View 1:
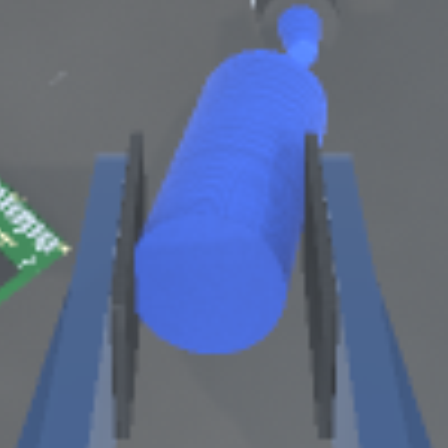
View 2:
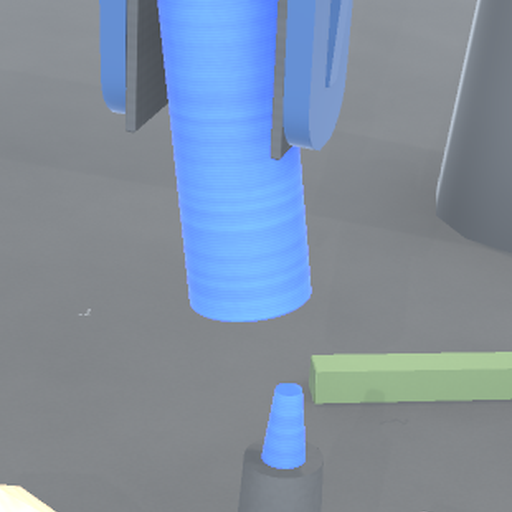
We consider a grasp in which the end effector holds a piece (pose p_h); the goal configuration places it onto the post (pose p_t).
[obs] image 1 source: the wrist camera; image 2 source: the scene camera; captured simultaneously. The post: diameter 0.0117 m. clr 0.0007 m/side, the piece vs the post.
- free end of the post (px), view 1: [303, 54]
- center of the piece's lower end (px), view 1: [264, 108]
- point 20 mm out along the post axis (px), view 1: [311, 116]
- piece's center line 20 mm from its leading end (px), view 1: [240, 180]
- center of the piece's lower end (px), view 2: [250, 298]
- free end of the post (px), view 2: [288, 389]
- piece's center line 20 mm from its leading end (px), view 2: [236, 148]
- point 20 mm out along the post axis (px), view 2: [299, 249]
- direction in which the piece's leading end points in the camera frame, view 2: [0.04, 0.93, 0.36]
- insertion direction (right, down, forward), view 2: [-0.10, 0.91, 0.39]
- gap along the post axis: 13 mm
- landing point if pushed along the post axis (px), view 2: [245, 388]
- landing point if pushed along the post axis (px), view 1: [261, 68]

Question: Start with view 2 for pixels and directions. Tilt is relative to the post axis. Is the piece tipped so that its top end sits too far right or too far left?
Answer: left

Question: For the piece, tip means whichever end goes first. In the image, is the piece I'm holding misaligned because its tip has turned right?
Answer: Yes

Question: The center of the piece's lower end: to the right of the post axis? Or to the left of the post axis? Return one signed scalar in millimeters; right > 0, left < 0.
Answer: -6

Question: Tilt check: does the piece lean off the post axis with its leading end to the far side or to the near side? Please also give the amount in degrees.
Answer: 2.8 deg to the near side

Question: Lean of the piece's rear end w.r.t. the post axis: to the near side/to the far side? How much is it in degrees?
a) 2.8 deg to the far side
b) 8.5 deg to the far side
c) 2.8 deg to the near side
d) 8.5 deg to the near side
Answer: a

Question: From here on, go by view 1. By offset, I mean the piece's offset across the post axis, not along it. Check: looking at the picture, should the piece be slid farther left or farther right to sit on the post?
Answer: Farther right
